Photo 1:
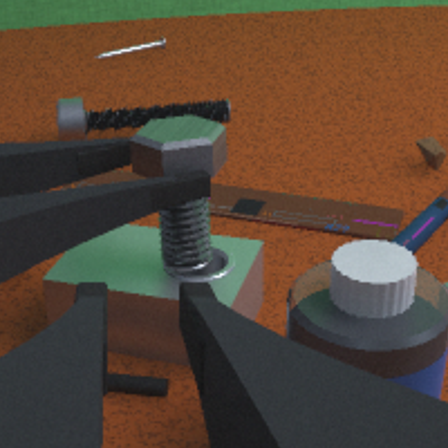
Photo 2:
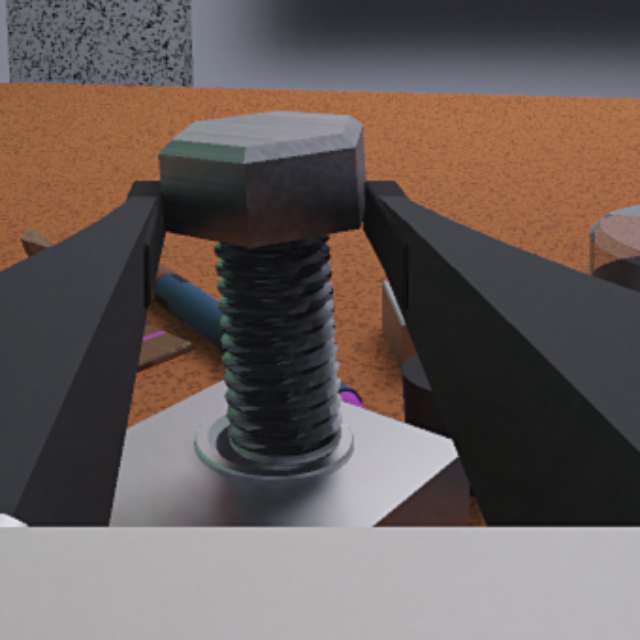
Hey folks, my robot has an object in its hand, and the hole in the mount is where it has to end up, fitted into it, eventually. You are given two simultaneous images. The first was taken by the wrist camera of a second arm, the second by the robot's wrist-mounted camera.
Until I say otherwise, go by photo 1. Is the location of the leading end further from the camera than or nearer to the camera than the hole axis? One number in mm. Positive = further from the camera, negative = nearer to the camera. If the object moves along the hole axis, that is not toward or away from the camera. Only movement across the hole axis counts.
-4

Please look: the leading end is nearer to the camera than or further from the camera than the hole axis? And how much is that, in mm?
4 mm nearer

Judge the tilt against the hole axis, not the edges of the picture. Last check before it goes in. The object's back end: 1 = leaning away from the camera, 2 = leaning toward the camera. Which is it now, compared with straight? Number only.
1

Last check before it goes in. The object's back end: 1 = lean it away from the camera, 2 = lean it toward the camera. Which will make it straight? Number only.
2

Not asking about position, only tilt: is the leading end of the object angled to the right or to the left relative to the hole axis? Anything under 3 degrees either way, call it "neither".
neither

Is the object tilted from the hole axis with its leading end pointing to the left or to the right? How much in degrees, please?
1 degree right
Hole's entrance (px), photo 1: (199,260)
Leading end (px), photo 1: (187,260)
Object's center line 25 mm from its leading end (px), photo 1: (183,201)
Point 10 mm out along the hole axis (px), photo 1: (198,238)
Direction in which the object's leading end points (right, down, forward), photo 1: [0.10, 0.92, 0.38]
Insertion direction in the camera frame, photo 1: [0.08, 0.90, 0.42]
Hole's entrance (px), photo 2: (273,434)
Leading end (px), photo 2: (285,437)
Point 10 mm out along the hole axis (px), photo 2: (272,381)
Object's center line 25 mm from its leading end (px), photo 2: (275,297)
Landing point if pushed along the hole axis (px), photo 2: (286,451)
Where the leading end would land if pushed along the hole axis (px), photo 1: (187,266)

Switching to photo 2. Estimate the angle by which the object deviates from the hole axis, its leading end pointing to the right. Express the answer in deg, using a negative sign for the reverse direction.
3

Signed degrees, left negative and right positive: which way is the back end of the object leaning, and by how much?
-3°
